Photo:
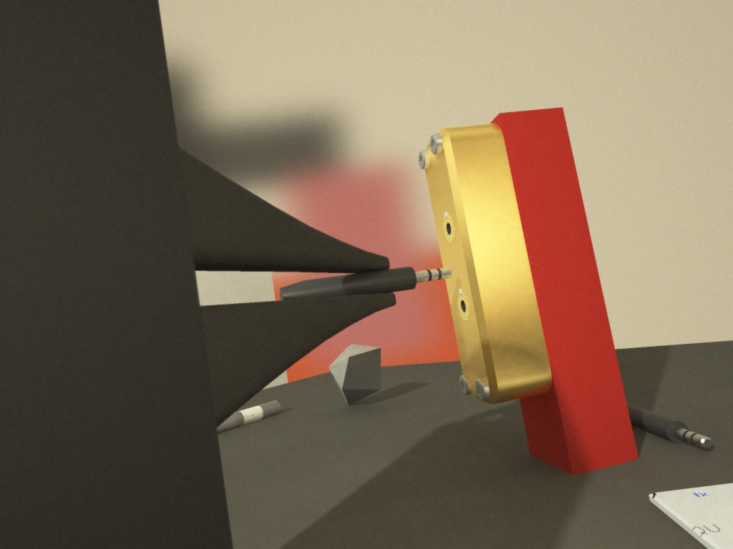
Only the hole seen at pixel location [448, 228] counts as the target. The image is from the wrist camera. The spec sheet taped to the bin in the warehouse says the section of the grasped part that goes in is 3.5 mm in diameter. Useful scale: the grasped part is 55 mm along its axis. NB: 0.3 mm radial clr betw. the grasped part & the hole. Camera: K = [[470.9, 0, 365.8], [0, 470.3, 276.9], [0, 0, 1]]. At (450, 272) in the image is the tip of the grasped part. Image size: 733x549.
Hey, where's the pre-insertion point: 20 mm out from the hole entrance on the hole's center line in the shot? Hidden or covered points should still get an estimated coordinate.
(391, 236)
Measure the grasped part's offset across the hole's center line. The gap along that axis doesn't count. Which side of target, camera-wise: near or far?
Near.
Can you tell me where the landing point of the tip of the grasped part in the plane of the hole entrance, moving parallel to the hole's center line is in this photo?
(462, 270)
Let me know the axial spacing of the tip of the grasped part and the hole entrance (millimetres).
4.0
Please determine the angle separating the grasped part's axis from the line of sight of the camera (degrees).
59
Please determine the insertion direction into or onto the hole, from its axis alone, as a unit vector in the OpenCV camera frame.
[0.97, -0.15, 0.18]
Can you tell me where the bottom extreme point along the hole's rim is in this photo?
(449, 234)
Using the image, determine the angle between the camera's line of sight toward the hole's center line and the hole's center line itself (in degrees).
69
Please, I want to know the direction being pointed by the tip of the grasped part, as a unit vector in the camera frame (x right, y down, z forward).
[0.93, -0.13, 0.35]
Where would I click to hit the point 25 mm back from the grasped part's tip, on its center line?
(378, 282)
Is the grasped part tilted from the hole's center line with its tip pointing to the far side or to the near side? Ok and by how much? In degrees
10° to the far side
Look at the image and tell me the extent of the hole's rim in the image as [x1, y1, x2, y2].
[446, 222, 451, 234]
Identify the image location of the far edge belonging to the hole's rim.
(446, 229)
